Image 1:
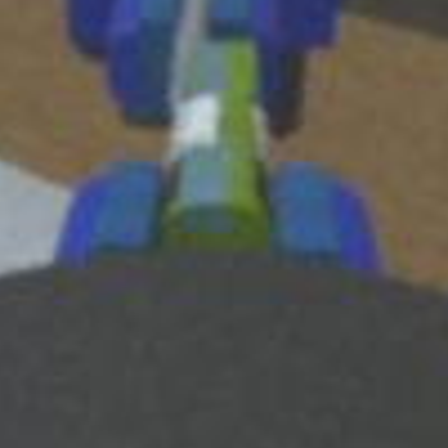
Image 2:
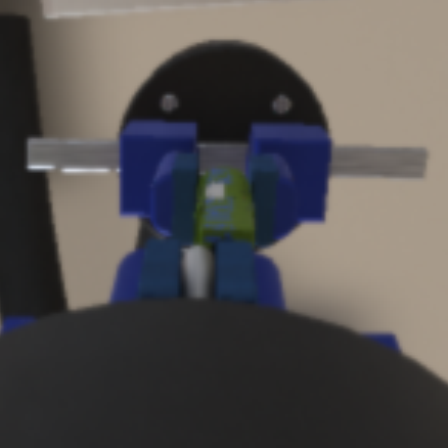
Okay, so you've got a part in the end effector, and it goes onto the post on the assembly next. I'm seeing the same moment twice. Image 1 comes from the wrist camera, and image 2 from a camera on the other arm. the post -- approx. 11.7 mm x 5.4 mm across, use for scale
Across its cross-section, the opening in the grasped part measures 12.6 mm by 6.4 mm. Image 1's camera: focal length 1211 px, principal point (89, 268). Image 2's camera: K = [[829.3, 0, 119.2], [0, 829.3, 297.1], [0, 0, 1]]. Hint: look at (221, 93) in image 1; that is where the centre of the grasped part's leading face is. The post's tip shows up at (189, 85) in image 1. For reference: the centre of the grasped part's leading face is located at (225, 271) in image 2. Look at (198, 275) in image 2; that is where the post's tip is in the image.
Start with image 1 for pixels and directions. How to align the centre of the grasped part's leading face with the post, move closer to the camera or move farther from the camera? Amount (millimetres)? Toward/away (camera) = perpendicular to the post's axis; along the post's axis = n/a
0.1 mm closer
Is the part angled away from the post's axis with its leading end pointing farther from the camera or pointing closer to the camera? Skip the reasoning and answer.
Farther
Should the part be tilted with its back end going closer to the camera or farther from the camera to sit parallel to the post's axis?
Farther
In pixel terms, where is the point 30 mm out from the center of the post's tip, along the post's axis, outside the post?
(178, 186)
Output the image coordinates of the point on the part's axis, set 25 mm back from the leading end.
(219, 156)
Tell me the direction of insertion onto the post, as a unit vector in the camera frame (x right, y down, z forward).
[0.12, -0.56, 0.82]
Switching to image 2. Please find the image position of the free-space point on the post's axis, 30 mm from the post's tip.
(200, 216)
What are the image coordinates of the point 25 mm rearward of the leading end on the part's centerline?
(224, 235)
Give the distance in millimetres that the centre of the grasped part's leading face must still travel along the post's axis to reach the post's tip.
1.4 mm
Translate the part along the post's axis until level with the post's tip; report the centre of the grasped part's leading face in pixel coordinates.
(225, 274)
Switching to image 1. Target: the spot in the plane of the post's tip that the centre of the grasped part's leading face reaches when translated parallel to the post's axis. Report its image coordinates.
(221, 89)
